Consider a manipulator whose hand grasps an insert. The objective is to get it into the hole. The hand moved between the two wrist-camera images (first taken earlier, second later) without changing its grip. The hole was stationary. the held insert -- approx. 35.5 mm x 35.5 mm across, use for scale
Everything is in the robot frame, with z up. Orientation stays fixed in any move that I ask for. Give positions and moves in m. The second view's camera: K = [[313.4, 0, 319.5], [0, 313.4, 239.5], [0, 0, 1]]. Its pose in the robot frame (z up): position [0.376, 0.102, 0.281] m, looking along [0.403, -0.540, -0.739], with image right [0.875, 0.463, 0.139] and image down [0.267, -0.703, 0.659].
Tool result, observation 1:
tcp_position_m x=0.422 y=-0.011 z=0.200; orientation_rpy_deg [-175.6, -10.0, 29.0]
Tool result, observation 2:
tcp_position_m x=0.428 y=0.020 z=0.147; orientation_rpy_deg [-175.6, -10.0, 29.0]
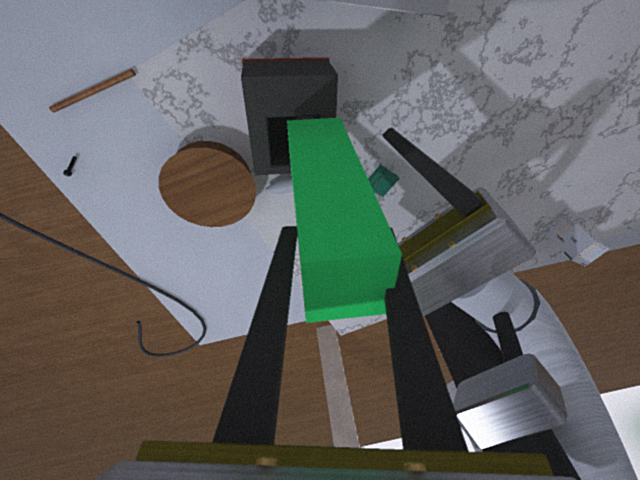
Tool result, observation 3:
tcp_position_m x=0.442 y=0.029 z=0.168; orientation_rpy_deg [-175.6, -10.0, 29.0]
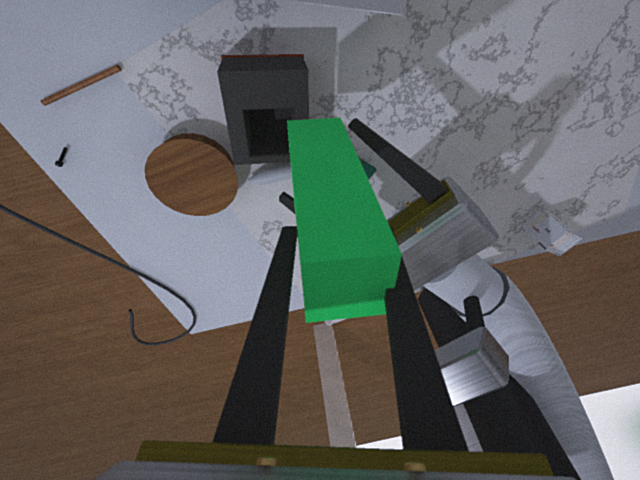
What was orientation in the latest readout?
[-175.6, -10.0, 29.0]
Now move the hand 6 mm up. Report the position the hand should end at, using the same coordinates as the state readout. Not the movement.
x=0.442 y=0.029 z=0.174
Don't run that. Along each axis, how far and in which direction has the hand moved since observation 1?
x=0.020 y=0.040 z=-0.032
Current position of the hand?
x=0.442 y=0.029 z=0.168
